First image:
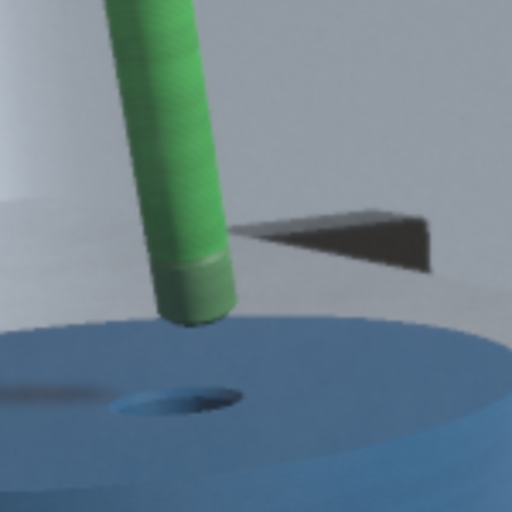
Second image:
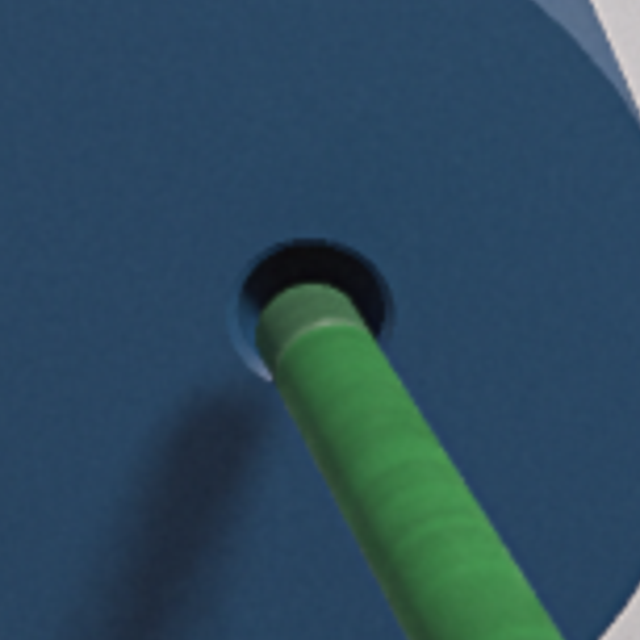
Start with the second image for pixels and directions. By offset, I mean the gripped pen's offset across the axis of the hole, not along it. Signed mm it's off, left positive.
0.6 mm

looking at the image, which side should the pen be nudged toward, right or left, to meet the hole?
right

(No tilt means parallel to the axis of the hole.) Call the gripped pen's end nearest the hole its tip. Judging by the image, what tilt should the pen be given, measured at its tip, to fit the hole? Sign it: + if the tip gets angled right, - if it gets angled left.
17°

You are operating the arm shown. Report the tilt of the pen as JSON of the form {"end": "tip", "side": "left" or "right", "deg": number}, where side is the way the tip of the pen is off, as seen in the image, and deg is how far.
{"end": "tip", "side": "left", "deg": 17}

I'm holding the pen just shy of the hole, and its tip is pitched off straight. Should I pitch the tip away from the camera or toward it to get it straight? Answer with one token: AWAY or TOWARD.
AWAY

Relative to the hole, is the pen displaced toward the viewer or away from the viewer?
Toward the viewer

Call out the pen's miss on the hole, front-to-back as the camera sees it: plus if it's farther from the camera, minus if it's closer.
-3.4 mm

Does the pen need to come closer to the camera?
No.
